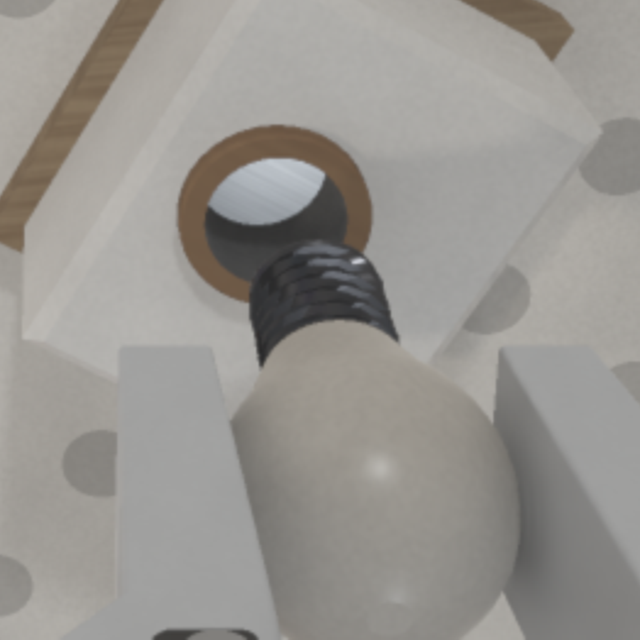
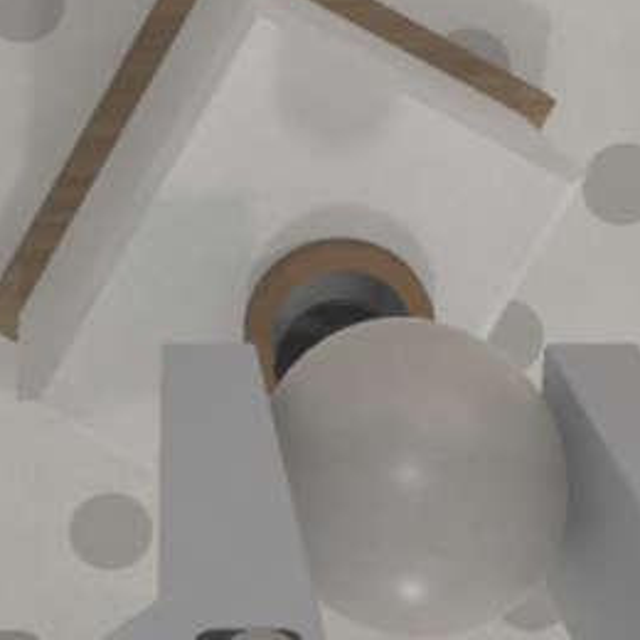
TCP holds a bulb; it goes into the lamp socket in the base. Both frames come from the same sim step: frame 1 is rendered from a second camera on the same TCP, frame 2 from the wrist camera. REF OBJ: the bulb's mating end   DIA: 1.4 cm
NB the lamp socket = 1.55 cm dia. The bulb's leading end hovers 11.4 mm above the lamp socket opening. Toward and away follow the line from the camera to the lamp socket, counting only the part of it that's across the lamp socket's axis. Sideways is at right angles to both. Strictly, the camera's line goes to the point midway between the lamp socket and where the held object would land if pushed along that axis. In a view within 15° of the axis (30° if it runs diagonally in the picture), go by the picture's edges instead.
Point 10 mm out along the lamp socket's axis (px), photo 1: (289, 270)

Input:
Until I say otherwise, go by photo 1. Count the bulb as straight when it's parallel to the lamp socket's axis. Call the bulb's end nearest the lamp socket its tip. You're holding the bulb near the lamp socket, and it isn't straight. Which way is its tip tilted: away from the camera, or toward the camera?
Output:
toward

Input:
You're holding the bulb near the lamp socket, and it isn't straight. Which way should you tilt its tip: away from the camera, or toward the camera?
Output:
away

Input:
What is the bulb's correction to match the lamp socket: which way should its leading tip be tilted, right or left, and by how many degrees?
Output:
Left, 2.3 degrees

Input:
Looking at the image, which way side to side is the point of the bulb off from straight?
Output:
Right
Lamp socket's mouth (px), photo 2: (342, 337)
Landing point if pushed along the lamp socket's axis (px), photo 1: (297, 237)
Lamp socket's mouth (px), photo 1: (276, 223)
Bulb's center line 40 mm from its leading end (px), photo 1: (383, 592)
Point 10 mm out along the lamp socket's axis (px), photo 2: (359, 374)
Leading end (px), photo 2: (339, 363)
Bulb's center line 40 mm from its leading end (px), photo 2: (439, 522)
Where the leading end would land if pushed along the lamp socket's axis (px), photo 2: (320, 322)
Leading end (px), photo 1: (314, 292)

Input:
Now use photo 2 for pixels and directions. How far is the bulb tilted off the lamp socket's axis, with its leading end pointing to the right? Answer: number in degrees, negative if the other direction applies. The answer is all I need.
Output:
-3.0

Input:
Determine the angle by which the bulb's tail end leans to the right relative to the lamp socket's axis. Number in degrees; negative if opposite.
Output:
3.0
